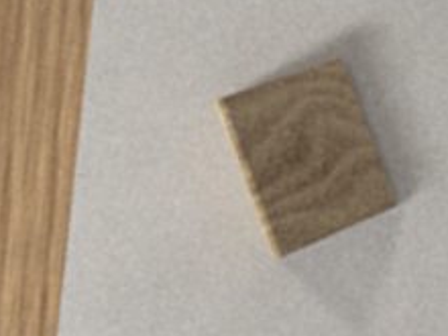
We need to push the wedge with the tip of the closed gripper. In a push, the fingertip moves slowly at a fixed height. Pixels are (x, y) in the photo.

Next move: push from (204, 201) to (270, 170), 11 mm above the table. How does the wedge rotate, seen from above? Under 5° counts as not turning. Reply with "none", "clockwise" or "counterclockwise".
none
